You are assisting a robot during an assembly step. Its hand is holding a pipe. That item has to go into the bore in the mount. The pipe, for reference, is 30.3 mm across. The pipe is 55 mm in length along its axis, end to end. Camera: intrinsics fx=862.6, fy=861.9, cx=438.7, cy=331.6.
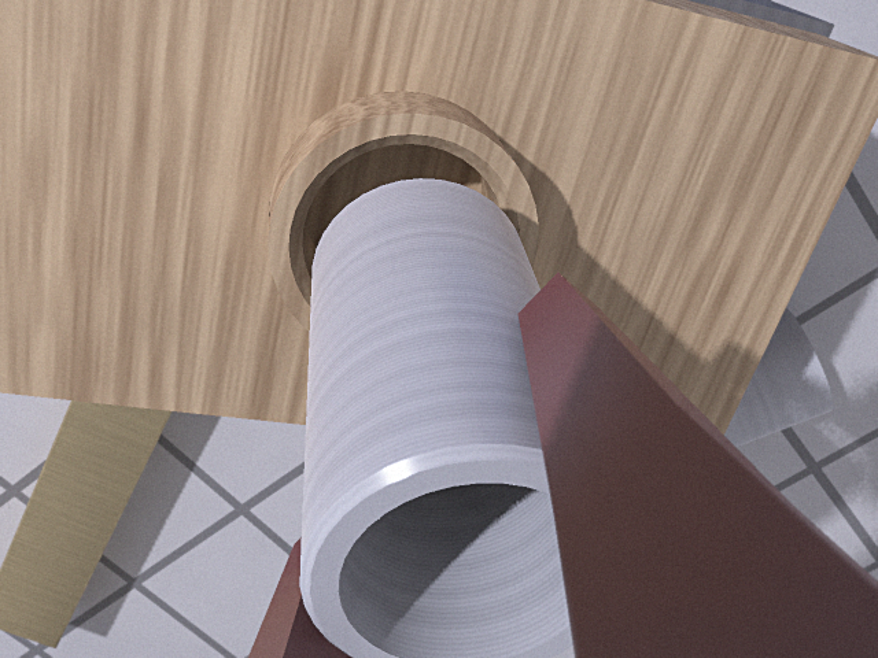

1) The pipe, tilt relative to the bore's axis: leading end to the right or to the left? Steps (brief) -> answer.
Leading end at [419, 278]
50 mm back along its center line: [465, 542]
If it were straight, that would be at [493, 519]
The difference has a component of 33.4 px to the left
At about 10.8 px/mm, that's 33.4 / 10.8 = 3.1 mm
Its tail end leans asin(3.1 / 50) = 4° that way, so its leading end points to the right
Answer: right
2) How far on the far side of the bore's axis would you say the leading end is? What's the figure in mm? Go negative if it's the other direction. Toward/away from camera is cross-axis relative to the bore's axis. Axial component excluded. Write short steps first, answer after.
Leading end at [419, 278], bore at [406, 248]
Gap along the axis ≈ 9.2 mm
Pushed straight in, it lands at [411, 251]
Its miss has a component of 4.8 px further from the camera
Scale that way ≈ 6.03 px/mm
Offset = 4.8 / 6.03 = 0.8 mm
Answer: 0.8
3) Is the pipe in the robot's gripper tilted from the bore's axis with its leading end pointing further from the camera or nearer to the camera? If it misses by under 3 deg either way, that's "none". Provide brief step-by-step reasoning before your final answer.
Leading end at [419, 278]
50 mm back along its center line: [465, 542]
If it were straight, that would be at [493, 519]
The difference has a component of 14.5 px further from the camera
At about 7.91 px/mm, that's 14.5 / 7.91 = 1.8 mm
Its tail end leans asin(1.8 / 50) = 2° that way, so its leading end points nearer to the camera
Answer: none
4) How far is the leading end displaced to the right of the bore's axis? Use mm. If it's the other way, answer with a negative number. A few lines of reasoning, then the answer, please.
Leading end at [419, 278], bore at [406, 248]
Gap along the axis ≈ 9.2 mm
Pushed straight in, it lands at [411, 251]
Its miss has a component of 3.9 px to the right
Scale that way ≈ 6.65 px/mm
Offset = 3.9 / 6.65 = 0.6 mm
Answer: 0.6
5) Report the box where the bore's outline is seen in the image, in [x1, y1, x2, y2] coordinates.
[302, 148, 506, 336]
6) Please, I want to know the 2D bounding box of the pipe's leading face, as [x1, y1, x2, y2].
[311, 178, 524, 366]
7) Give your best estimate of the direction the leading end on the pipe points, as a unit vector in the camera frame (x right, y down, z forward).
[-0.10, -0.54, 0.83]
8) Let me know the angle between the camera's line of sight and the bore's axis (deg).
25 deg
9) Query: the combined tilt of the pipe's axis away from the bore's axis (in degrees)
4 deg
